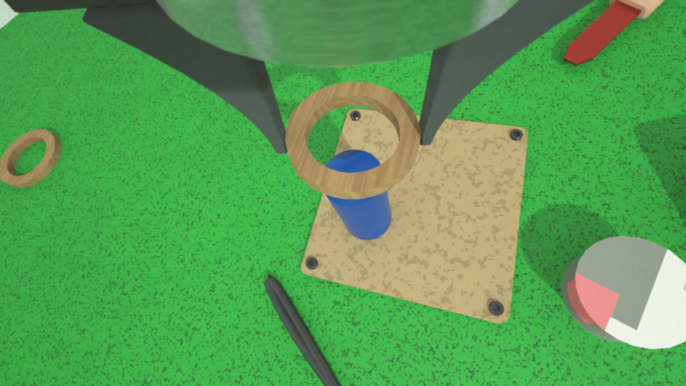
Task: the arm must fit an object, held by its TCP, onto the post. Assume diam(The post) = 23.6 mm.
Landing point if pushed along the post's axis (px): (362, 170)
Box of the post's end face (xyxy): [321, 149, 383, 206]
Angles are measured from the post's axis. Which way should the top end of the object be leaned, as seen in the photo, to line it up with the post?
Left
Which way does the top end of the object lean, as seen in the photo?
Right
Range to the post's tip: 13.0 cm
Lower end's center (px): (352, 141)
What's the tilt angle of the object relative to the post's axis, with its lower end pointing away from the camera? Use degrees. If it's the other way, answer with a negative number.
-2
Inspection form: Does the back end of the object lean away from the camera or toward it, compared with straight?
The back end leans 2° away from the camera.
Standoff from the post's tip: 21 mm
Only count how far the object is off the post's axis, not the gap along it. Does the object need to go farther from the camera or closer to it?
Closer to the camera, by 1 mm.
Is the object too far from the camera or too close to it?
Too far from the camera, by 1 mm.
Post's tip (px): (351, 177)
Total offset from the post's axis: 5 mm
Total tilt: 9°
